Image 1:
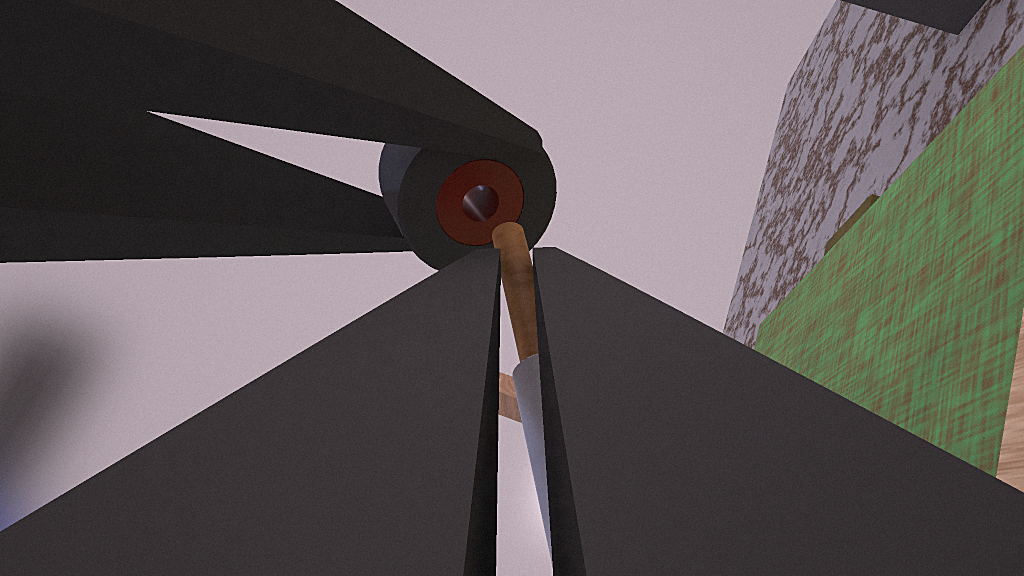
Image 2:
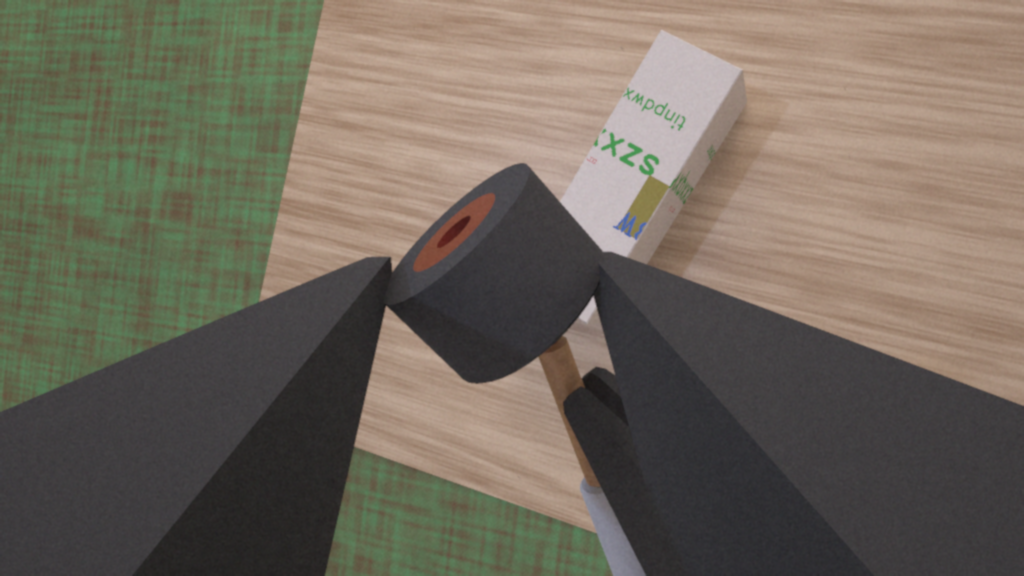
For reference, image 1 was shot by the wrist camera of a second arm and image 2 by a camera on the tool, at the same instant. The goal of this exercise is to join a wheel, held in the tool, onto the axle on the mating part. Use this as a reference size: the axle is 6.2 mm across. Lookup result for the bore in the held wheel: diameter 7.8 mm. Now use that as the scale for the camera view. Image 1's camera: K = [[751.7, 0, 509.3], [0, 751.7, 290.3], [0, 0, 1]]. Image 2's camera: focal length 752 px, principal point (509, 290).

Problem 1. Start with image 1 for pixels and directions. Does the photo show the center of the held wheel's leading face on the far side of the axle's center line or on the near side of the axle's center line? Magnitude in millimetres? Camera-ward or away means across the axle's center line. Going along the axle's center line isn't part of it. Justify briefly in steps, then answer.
Image 1: leading end at (480, 203), axle at (507, 230)
Image 2: leading end at (531, 313), axle at (549, 340)
Let g be the gap along the axis, d the offset away from image 1's camera, and s the offset to the right in image 1
s ≈ -3.8 mm
In image 1 it looks 6.5 mm out along the axis: 0.7 g - 0.71 d - 0.01 s = 6.5
In image 2 it looks 5.6 mm out along the axis: 0.9 g + 0.26 d + 0.35 s = 5.6
Solving: g = 8.0 mm, d = -1.2 mm
=> 1.2 mm to the near side

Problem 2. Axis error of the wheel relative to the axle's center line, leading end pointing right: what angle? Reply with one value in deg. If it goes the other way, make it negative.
13

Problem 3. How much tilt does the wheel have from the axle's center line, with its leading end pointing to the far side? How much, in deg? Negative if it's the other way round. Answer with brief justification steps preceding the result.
Leading end at (480, 203)
20 mm back along its center line: (454, 171)
If it were straight, that would be at (467, 142)
The difference has a component of 20.7 px to the far side
At about 3.61 px/mm, that's 20.7 / 3.61 = 5.7 mm
Its rear end leans asin(5.7 / 20) = 17° that way, so its leading end points to the near side
=> -17

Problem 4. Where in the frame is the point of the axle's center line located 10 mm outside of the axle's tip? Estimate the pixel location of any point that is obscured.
(498, 196)

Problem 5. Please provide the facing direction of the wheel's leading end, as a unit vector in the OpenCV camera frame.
[0.33, 0.46, -0.83]

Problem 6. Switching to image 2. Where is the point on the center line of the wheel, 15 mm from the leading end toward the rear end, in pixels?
(475, 254)

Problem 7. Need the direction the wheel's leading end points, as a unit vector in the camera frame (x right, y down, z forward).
[0.65, 0.68, 0.33]

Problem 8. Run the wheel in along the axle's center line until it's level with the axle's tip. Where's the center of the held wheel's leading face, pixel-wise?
(545, 351)

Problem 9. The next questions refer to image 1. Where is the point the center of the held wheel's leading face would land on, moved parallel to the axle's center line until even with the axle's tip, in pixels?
(486, 231)
